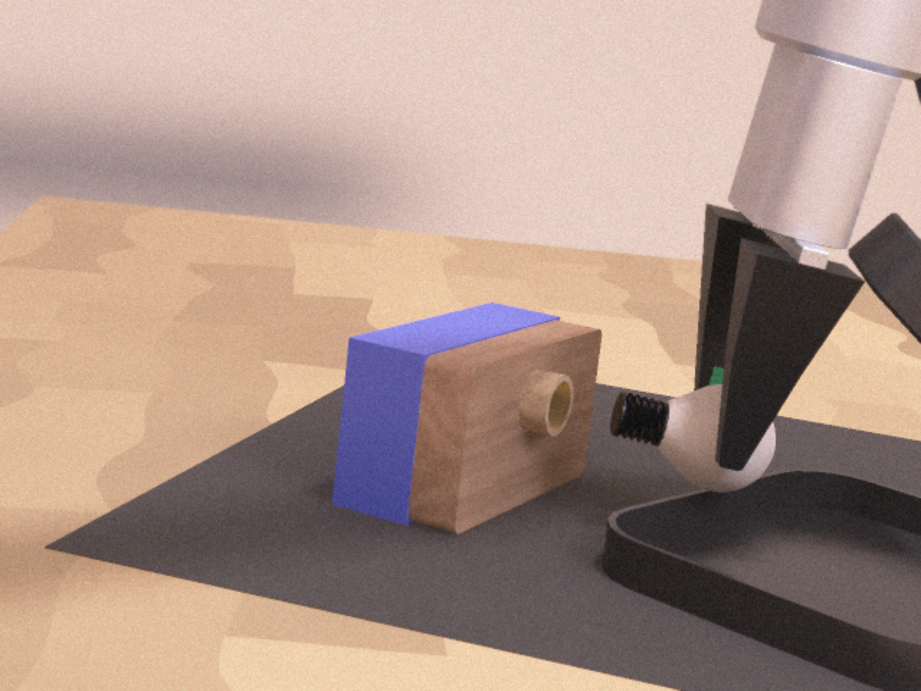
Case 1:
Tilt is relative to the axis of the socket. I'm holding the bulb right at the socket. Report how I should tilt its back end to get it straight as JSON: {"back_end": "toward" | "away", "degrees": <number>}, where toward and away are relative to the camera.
{"back_end": "toward", "degrees": 33}
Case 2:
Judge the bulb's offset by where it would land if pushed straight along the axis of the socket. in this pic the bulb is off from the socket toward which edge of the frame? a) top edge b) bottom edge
a
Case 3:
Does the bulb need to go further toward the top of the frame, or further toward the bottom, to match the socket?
Further toward the bottom
